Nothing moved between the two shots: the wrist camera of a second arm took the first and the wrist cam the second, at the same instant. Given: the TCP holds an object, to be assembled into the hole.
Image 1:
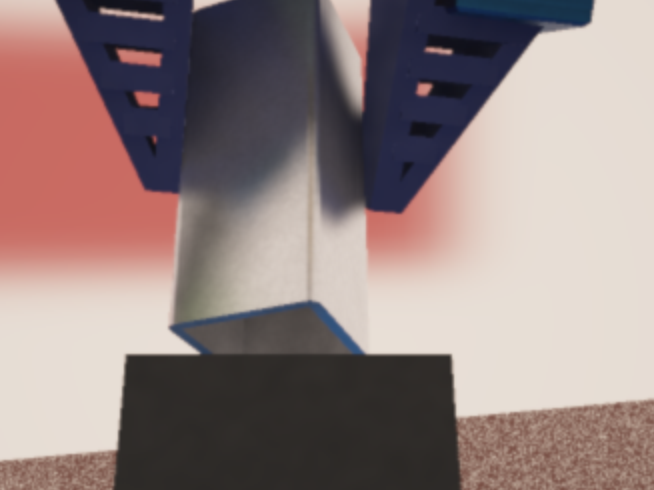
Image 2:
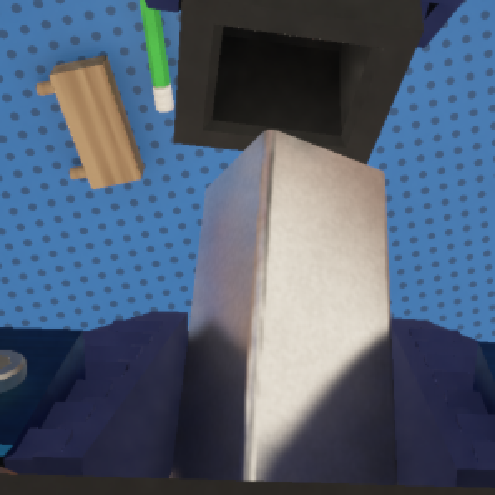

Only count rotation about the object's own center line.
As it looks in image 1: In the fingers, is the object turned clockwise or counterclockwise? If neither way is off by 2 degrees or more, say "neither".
Counterclockwise
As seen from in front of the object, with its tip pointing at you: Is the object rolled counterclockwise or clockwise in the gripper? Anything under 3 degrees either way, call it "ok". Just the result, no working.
Counterclockwise
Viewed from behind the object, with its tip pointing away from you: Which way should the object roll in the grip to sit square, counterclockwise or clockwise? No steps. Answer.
Counterclockwise
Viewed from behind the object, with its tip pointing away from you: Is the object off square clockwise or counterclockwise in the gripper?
Clockwise
